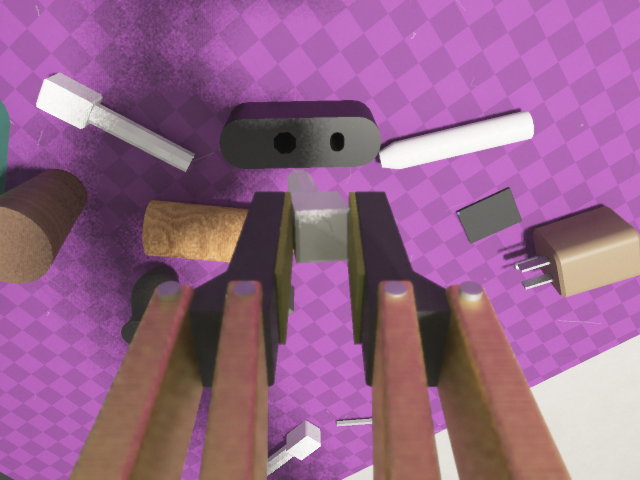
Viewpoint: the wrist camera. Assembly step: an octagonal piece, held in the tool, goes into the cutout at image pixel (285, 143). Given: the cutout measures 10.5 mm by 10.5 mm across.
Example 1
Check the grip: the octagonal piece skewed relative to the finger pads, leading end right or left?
Left

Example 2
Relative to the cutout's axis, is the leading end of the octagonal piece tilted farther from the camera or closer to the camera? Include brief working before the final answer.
Leading end at x=299, y=181
50 mm back along its center line: x=312, y=212
If it were straight, that would be at x=297, y=240
The difference has a component of 27.2 px closer to the camera
At about 2.7 px/mm, that's 27.2 / 2.7 = 10.1 mm
Its rear end leans asin(10.1 / 50) = 12° that way, so its leading end points farther from the camera
=> Farther

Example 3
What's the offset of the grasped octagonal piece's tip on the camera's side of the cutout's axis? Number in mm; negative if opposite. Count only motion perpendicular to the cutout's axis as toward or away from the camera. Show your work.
Leading end at x=299, y=181, cutout at x=285, y=143
Gap along the axis ≈ 33.7 mm
Pushed straight in, it lands at x=300, y=153
Its miss has a component of 9.1 px farther from the camera
Scale that way ≈ 2.02 px/mm
Offset = 9.1 / 2.02 = 4.5 mm
=> -4.5

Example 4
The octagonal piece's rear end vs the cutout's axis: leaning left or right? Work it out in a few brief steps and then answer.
Leading end at x=299, y=181
50 mm back along its center line: x=312, y=212
If it were straight, that would be at x=297, y=240
The difference has a component of 12.8 px right
At about 3.06 px/mm, that's 12.8 / 3.06 = 4.2 mm
Its rear end leans asin(4.2 / 50) = 5° that way, so its leading end points left
=> Right
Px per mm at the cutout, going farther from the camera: 2.0
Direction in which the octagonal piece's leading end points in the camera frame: [-0.13, -0.32, 0.94]
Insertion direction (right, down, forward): [-0.02, -0.50, 0.87]
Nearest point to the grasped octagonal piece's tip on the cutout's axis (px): x=282, y=169
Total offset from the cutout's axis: 8.8 mm
